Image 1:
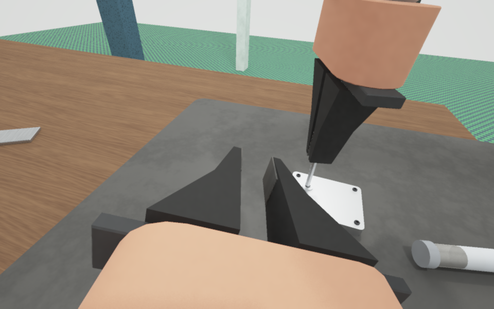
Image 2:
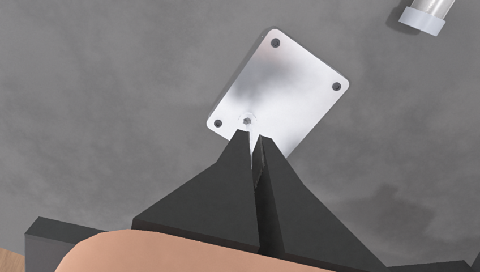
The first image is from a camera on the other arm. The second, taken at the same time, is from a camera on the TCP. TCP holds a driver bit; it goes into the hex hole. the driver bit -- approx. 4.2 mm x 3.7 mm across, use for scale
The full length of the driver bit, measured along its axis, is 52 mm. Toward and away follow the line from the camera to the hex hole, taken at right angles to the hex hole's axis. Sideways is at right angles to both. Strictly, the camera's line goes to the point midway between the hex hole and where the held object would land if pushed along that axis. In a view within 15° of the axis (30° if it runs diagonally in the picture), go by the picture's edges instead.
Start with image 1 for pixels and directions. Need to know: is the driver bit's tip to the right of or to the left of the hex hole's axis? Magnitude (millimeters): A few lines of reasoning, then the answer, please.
Tip at (307,184), hex hole at (307,185)
Gap along the axis ≈ 2.5 mm
Pushed straight in, it lands at (306,186)
Its miss has a component of 0.6 px to the left
Scale that way ≈ 1.16 px/mm
Offset = 0.6 / 1.16 = 0.5 mm
Answer: left, 0.5 mm
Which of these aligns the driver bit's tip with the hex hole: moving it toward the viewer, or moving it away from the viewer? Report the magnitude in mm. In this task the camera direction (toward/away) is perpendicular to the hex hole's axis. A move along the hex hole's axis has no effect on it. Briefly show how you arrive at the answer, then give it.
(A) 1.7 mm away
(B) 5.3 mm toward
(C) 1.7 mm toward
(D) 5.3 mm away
Image 1: tip at (307,184), hex hole at (307,185)
Image 2: tip at (249,126), hex hole at (247,122)
Let g be the gap along the axis, d the offset away from image 1's camera, and s the offset to the right in image 1
s ≈ -0.5 mm
In image 1 it looks 0.7 mm out along the axis: 0.75 g + 0.67 d = 0.7
In image 2 it looks 2.4 mm out along the axis: 0.44 g - 0.56 d - 0.7 s = 2.4
Solving: g = 2.5 mm, d = -1.7 mm
Answer: A
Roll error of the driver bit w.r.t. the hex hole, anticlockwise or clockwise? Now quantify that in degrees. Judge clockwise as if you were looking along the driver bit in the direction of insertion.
Unclear from this view: somewhere between 21° clockwise and 10° anticlockwise. I'd look again from closer, or from another side.
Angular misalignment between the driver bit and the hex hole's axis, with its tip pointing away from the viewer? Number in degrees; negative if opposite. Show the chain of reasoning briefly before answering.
If it were straight, the driver bit would be seen about 48° from end-on
It's seen about 51° from end-on
Its back end leans 51 - 48 = 3° away from the viewer, so its tip points toward the viewer
Answer: -3
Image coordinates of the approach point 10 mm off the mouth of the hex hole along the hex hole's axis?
(310,177)
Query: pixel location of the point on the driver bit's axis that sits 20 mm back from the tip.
(312,167)
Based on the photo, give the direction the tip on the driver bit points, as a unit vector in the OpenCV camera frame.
[-0.08, 0.82, 0.57]
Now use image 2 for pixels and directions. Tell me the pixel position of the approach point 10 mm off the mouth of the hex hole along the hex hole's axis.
(247,130)
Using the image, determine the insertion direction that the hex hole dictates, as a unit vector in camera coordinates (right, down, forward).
[0.02, -0.48, 0.88]
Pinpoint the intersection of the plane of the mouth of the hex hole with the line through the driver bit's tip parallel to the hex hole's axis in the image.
(249,124)
